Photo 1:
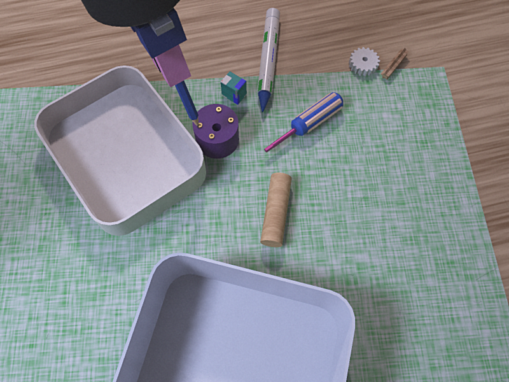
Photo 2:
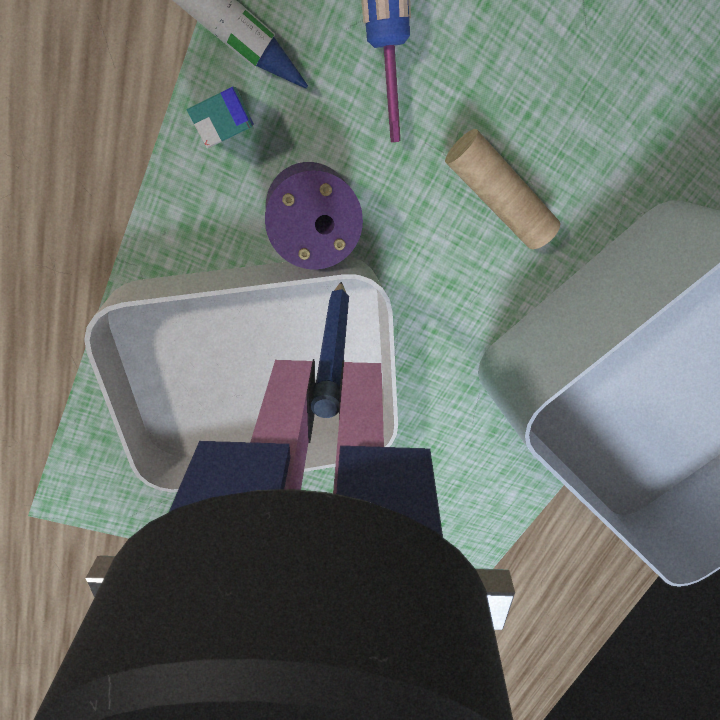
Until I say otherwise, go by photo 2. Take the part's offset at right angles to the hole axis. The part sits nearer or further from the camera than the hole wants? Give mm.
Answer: Further, 21.9 mm.

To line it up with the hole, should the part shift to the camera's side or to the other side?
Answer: the camera's side

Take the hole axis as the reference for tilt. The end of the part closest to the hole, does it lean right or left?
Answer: It leans right.

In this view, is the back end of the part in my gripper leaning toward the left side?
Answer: Yes

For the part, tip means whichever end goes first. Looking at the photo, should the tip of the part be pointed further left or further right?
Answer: It should be pointed further left.
